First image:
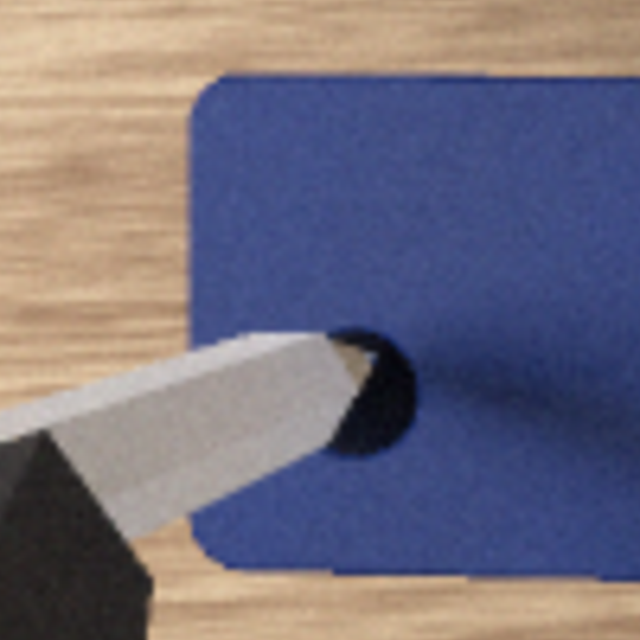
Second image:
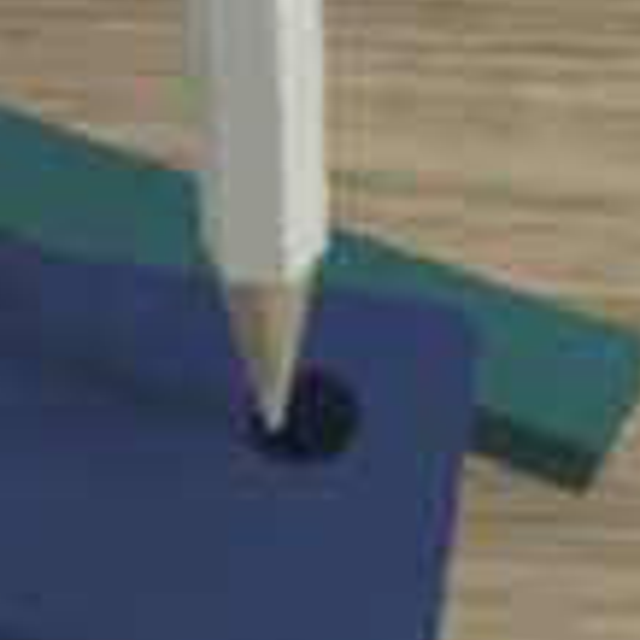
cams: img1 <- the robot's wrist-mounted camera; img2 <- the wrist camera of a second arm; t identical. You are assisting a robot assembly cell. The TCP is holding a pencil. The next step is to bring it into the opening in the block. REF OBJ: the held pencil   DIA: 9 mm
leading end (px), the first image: [369, 357]
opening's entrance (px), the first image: [355, 393]
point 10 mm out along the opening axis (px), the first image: [306, 403]
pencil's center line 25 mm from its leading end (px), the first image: [262, 400]
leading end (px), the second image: [272, 423]
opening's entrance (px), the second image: [299, 412]
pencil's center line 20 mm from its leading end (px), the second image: [263, 232]
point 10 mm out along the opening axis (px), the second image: [304, 328]
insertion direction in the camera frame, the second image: [0.01, 0.52, 0.86]
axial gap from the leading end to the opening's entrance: 2 mm
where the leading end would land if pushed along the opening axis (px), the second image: [271, 438]
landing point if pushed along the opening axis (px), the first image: [378, 356]
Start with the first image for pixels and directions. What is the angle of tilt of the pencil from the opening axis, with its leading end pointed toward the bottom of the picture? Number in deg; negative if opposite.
-3.9
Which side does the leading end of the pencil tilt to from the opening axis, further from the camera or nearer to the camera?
further
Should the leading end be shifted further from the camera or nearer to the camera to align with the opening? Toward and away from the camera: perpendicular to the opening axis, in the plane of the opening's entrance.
further
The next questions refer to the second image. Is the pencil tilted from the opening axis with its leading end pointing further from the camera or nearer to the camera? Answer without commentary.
nearer
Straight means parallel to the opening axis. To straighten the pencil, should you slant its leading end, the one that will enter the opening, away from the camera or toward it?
away
